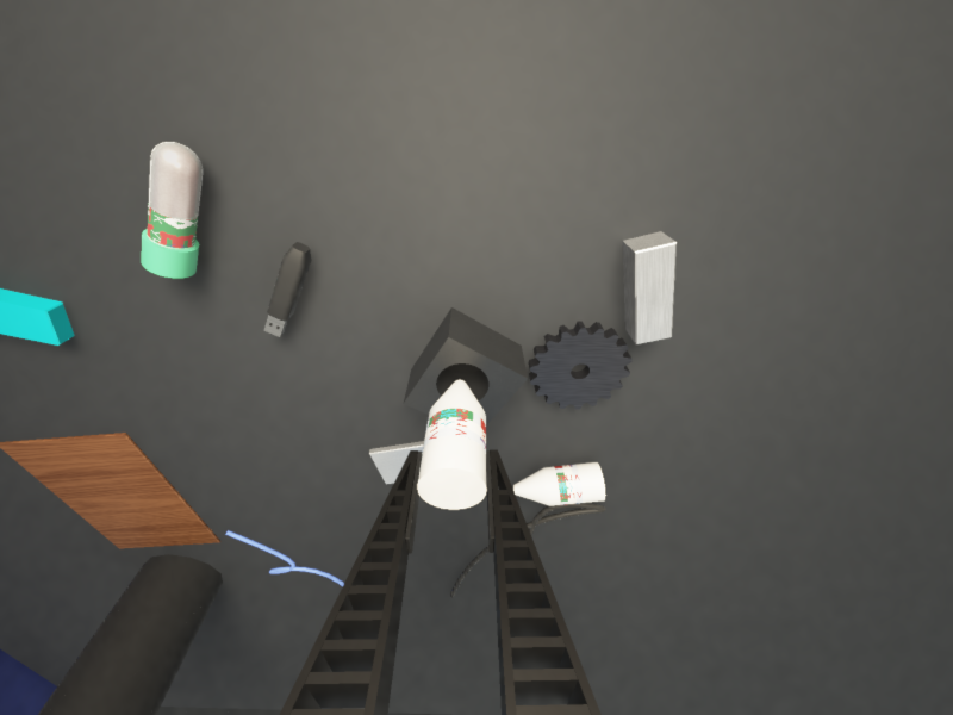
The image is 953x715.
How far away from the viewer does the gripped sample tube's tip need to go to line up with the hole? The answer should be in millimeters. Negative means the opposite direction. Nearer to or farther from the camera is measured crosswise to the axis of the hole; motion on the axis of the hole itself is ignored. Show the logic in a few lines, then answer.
Tip at (459, 384), hole at (462, 385)
Gap along the axis ≈ 1.3 mm
Pushed straight in, it lands at (460, 383)
Its miss has a component of 1.8 px toward the viewer
Scale that way ≈ 1.61 px/mm
Offset = 1.8 / 1.61 = 1.1 mm
So: 1.1
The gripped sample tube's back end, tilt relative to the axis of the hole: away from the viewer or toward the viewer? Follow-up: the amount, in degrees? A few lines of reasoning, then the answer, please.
If it were straight, the gripped sample tube would be seen about 38° from end-on
It's seen about 41° from end-on
Its back end leans 41 - 38 = 3° away from the viewer, so its tip points toward the viewer
So: 3° away
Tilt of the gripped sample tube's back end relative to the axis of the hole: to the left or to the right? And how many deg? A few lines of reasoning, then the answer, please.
Tip at (459, 384)
50 mm back along its center line: (453, 471)
If it were straight, that would be at (455, 468)
The difference has a component of 2.5 px to the left
At about 2.67 px/mm, that's 2.5 / 2.67 = 0.9 mm
Its back end leans asin(0.9 / 50) = 1° that way, so its tip points to the right
So: 1° left
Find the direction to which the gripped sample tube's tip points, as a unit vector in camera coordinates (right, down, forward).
[0.01, -0.59, 0.81]
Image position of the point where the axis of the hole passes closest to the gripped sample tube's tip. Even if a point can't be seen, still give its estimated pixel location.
(462, 386)
